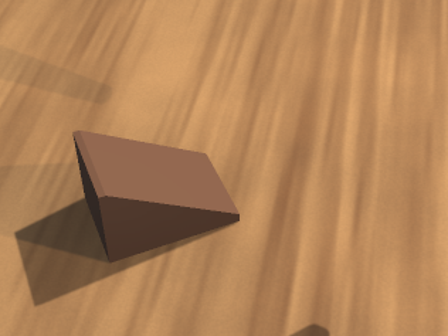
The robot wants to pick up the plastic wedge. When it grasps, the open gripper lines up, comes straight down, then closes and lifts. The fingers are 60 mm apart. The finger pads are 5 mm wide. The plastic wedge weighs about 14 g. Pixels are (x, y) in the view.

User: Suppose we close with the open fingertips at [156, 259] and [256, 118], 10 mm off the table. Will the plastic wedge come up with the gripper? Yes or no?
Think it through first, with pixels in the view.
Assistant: Way in: clear.
The fingers overlap it by 6 mm from their tips.
They meet a corner or a slope.
That's too steep for friction to hold.
Answer: No
